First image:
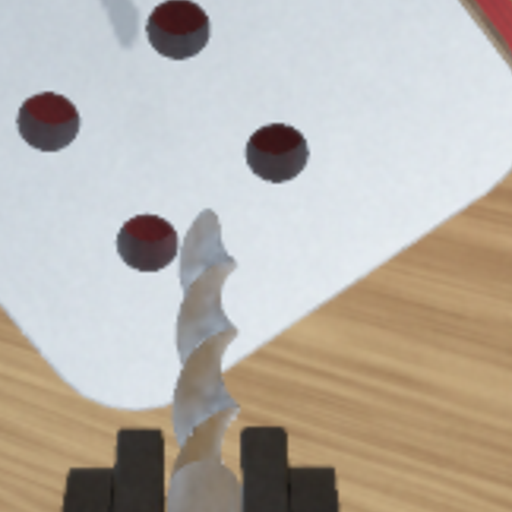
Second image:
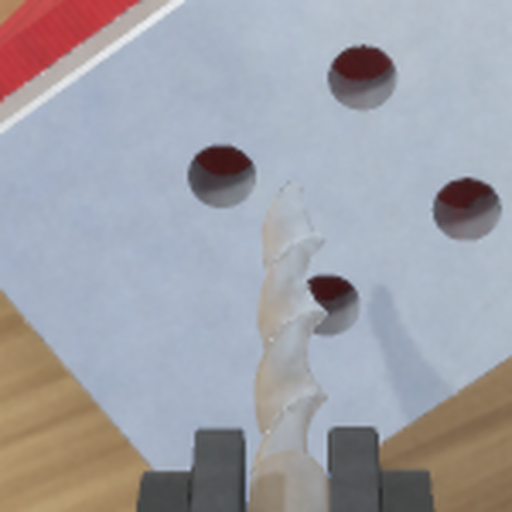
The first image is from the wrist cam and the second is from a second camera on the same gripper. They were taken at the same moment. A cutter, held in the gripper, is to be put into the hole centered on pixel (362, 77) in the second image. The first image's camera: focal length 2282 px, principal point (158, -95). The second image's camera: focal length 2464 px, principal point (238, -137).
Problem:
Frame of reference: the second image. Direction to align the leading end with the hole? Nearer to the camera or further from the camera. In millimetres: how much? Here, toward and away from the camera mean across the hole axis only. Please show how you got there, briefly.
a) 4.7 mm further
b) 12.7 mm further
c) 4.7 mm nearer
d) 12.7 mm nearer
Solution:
The second image: leading end at (293, 209), hole at (362, 77)
The first image: leading end at (208, 234), hole at (147, 243)
Let g be the gap along the axis, d the offset away from the second image's camera, and s the offset to the right in the second image
s ≈ -4.4 mm
In the second image it looks 7.7 mm out along the axis: 0.35 g + 0.94 d + 0.04 s = 7.7
In the first image it looks -0.8 mm out along the axis: 0.4 g - 0.91 d + 0.09 s = -0.8
Solving: g = 9.8 mm, d = 4.7 mm
Final answer: c
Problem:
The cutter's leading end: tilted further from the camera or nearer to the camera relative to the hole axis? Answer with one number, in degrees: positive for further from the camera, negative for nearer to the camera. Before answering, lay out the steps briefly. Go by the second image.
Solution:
If it were straight, the cutter would be seen about 23° from end-on
It's seen about 23° from end-on
Its back end leans 23 - 23 = 0°
Final answer: 0
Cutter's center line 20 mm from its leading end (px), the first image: (206, 377)
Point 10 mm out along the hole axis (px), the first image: (142, 305)
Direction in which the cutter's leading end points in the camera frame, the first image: [0.03, -0.27, 0.96]
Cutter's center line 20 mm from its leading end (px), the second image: (291, 361)
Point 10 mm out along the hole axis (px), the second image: (366, 136)
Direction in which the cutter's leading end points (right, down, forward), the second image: [0.03, -0.27, 0.96]
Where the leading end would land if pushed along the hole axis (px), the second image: (294, 149)
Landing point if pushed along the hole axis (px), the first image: (209, 178)
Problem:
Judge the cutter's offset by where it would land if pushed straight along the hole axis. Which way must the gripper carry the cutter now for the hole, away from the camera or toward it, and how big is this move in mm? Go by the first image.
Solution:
Away from the camera, 5.1 mm.
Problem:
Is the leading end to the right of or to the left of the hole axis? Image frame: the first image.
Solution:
Right
